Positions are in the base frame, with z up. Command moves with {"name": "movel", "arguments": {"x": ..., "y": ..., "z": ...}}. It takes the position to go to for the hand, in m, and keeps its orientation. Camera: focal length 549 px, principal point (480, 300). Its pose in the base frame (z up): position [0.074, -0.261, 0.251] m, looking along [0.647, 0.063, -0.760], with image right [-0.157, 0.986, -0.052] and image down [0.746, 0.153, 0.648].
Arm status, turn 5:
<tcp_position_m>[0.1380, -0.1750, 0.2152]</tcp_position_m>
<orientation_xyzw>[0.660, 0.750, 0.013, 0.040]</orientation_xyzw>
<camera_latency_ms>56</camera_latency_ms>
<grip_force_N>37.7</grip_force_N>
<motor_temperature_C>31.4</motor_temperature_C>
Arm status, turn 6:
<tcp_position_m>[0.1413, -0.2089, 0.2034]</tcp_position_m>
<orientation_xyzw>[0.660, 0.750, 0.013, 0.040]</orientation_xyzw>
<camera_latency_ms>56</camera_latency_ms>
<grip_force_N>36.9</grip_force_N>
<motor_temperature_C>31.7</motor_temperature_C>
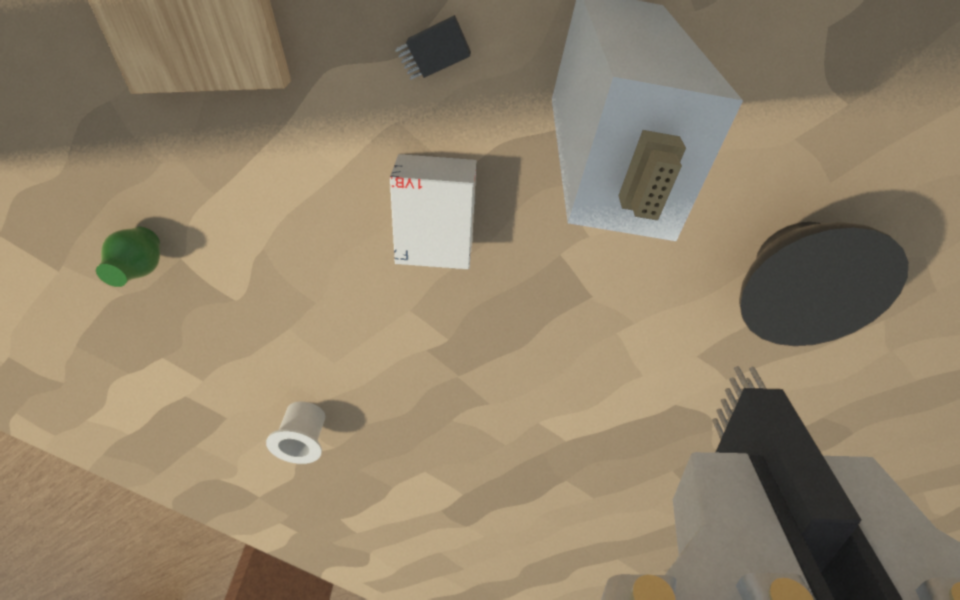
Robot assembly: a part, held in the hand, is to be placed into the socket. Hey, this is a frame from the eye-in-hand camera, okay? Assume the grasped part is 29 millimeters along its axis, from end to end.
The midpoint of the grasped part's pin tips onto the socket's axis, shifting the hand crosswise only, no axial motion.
{"name": "movel", "arguments": {"x": 0.1402, "y": -0.2089, "z": 0.2034}}

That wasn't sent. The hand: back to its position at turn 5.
{"name": "movel", "arguments": {"x": 0.1380, "y": -0.1750, "z": 0.2152}}

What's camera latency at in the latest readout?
56 ms
